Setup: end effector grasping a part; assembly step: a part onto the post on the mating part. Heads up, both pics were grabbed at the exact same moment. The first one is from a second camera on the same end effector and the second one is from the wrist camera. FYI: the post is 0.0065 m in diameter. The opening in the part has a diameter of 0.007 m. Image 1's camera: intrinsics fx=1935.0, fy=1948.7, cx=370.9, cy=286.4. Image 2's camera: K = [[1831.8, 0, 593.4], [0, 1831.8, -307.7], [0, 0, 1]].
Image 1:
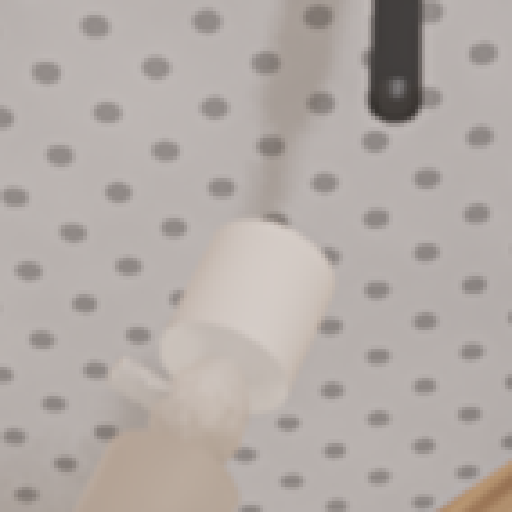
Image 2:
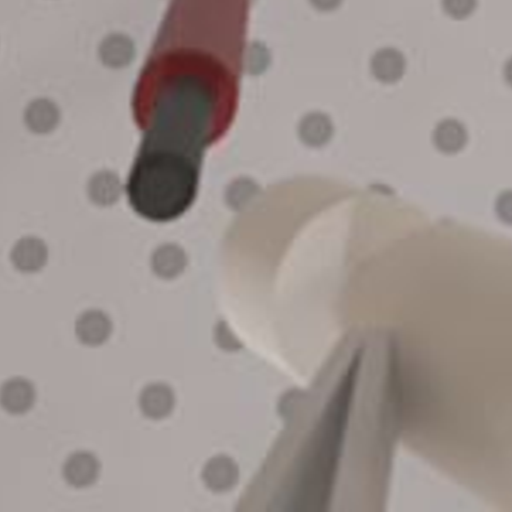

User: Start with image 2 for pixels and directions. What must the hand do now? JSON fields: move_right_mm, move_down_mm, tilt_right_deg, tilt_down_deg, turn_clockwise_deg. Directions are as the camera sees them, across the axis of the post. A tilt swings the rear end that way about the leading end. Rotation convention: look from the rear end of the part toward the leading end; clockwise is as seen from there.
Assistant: {"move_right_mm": -12.2, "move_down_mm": -0.1, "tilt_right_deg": -17, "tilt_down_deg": 6, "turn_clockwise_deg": 0}
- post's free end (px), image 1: (394, 109)
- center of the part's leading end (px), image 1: (273, 264)
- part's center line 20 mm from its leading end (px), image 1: (202, 412)
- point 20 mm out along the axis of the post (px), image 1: (391, 224)
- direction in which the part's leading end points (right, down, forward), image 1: [0.31, -0.72, 0.61]
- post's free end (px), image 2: (161, 190)
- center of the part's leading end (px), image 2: (303, 266)
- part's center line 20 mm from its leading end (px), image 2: (397, 312)
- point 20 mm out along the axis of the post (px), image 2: (144, 252)
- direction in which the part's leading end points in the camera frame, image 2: [-0.45, 0.12, 0.88]
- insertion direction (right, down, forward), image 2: [-0.17, 0.03, 0.99]
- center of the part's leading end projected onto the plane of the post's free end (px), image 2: (299, 185)
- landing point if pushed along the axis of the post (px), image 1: (287, 114)
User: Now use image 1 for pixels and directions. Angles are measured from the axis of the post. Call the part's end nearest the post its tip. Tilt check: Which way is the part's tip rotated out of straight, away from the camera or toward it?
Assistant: The tip is rotated 8.5° toward the camera.
